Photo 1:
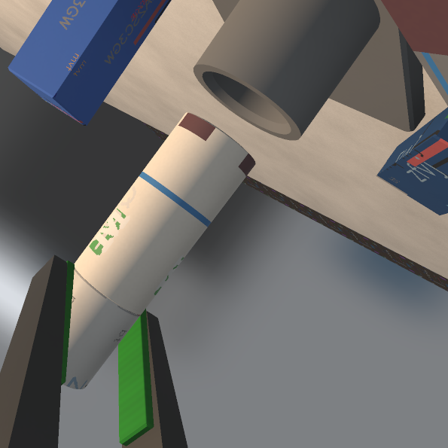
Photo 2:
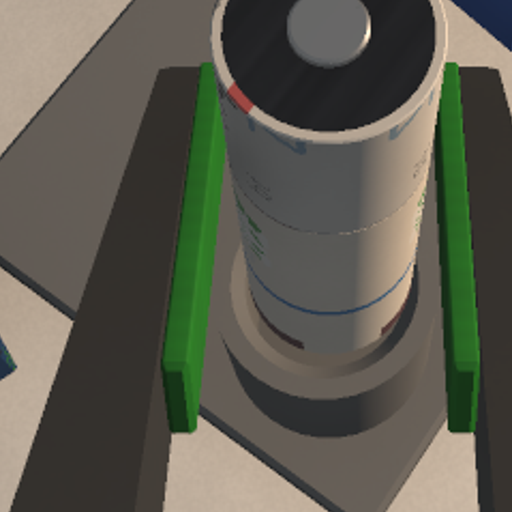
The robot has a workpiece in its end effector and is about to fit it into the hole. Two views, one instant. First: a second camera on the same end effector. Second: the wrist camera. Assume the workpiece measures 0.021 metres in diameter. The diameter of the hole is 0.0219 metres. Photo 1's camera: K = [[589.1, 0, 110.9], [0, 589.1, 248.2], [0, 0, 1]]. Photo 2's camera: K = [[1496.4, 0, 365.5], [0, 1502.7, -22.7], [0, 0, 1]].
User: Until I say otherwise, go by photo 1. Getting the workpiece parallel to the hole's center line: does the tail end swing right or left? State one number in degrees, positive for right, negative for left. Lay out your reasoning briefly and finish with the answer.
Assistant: Tip at [221, 137]
50 mm back along its center line: [98, 300]
If it were straight, that would be at [103, 305]
The difference has a component of 7.0 px left
At about 4.01 px/mm, that's 7.0 / 4.01 = 1.7 mm
Its tail end leans asin(1.7 / 50) = 2° that way, so its tip points right
Final answer: 2

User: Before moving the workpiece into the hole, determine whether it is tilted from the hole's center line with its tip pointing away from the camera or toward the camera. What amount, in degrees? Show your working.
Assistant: If it were straight, the workpiece would be seen about 80° from end-on
It's seen about 81° from end-on
Its tail end leans 81 - 80 = 1° away from the camera, so its tip points toward the camera
Final answer: toward, 1 deg

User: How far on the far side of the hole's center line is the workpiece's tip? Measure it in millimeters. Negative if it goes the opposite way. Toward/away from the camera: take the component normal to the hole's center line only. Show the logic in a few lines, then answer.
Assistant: Photo 1: tip at [221, 137], hole at [245, 103]
Photo 2: tip at [330, 273], hole at [324, 282]
Let g be the gap along the axis, d the offset away from photo 1's camera, and s the offset to the right in photo 1
s ≈ -0.2 mm
In photo 1 it looks 9.7 mm out along the axis: 0.97 g + 0.24 d = 9.7
In photo 2 it looks 1.0 mm out along the axis: 0.25 g + 0.91 d - 0.32 s = 1.0
Solving: g = 10.5 mm, d = -1.8 mm
Final answer: -1.8

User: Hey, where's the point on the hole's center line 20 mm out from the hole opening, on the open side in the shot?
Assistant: [198, 171]

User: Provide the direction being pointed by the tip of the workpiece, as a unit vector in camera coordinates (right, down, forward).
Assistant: [0.59, -0.80, -0.11]

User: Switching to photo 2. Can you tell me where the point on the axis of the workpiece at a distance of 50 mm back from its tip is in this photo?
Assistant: [329, 120]

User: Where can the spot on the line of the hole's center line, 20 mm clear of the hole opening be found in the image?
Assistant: [320, 240]

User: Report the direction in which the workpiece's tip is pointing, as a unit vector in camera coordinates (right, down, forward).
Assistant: [-0.02, 0.48, 0.88]

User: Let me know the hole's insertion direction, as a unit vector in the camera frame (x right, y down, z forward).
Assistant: [0.00, 0.44, 0.90]

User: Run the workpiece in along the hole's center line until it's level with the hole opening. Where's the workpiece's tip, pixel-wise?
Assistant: [331, 293]

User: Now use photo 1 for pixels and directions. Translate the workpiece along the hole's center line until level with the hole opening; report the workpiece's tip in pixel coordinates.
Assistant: [246, 101]
